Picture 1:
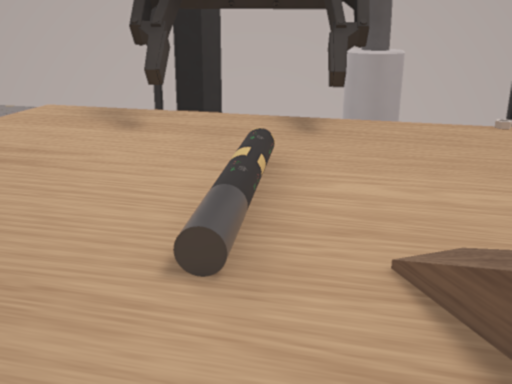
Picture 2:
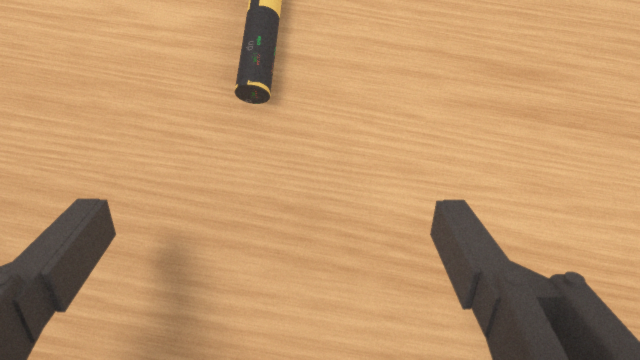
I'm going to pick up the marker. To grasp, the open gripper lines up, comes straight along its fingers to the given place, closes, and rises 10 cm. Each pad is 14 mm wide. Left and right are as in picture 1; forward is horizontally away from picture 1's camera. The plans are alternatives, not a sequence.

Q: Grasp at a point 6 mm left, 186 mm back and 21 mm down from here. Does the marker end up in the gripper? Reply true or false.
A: true

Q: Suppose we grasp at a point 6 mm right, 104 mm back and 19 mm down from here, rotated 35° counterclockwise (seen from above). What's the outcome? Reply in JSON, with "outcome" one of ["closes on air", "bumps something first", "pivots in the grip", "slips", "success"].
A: {"outcome": "slips"}

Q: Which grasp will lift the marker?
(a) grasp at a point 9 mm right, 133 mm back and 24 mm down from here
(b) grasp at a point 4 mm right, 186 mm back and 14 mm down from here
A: (a)

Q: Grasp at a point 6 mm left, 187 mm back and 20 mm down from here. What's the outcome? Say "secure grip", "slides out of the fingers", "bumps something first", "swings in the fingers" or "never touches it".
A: secure grip

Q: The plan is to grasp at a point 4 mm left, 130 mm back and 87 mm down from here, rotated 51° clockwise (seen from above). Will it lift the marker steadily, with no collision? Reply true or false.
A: false

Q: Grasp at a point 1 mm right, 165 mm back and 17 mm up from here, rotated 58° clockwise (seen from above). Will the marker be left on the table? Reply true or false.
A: true

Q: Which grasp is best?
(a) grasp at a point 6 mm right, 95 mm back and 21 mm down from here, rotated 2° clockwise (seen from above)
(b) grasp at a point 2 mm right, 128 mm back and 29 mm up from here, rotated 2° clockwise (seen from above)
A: (a)
